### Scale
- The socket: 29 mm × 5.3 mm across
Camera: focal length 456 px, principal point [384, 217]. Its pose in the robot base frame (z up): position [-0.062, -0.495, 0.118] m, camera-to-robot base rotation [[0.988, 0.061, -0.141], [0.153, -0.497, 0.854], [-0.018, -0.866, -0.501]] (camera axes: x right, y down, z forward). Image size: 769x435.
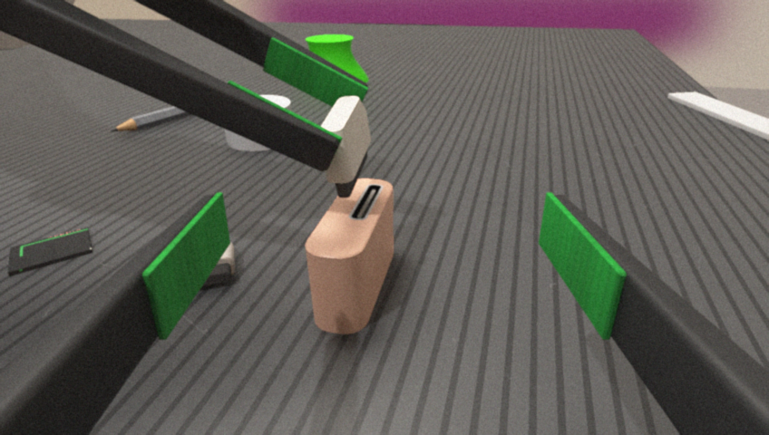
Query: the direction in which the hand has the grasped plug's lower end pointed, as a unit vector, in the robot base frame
[0.09, 0.18, -0.98]
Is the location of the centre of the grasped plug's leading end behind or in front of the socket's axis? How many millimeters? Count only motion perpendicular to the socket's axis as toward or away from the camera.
0 mm
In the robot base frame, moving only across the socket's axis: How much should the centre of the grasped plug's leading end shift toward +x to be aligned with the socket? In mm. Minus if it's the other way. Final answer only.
5
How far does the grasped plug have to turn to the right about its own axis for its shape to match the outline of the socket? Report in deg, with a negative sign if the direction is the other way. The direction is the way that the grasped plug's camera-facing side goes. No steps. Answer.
0
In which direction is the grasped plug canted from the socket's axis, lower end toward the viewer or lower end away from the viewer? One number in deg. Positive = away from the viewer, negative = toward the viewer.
9
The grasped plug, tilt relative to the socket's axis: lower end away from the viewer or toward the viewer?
away
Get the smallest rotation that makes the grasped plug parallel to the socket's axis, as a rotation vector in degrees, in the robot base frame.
[-11, 5, 0]
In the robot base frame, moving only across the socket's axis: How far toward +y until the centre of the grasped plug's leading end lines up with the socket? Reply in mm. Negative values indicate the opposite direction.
1
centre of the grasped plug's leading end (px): [353, 175]
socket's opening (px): [367, 200]
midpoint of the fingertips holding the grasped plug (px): [349, 127]
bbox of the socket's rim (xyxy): [351, 185, 380, 218]
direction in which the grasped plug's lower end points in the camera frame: [0.13, 0.76, 0.63]
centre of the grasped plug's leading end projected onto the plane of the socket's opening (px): [355, 201]
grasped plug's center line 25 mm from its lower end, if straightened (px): [350, 111]
